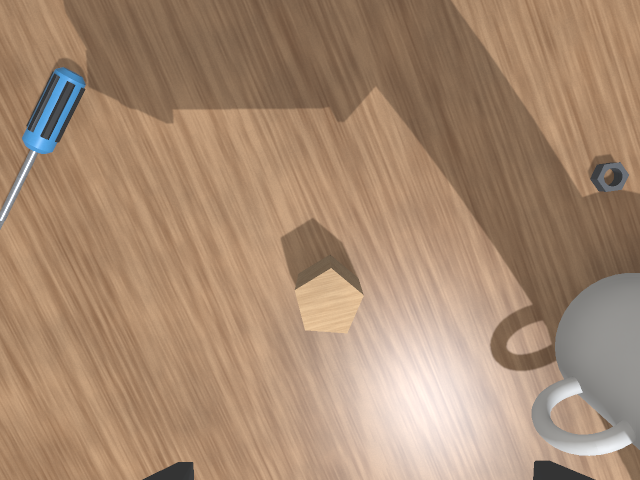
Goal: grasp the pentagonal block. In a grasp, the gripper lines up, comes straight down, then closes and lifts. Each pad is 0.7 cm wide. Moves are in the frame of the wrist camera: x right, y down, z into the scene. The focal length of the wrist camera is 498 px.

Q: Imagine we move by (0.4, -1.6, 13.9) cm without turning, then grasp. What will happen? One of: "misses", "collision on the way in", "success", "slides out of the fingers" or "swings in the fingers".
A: misses

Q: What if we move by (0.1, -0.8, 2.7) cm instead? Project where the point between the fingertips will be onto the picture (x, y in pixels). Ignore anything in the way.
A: (359, 406)

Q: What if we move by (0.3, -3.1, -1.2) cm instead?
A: (381, 363)
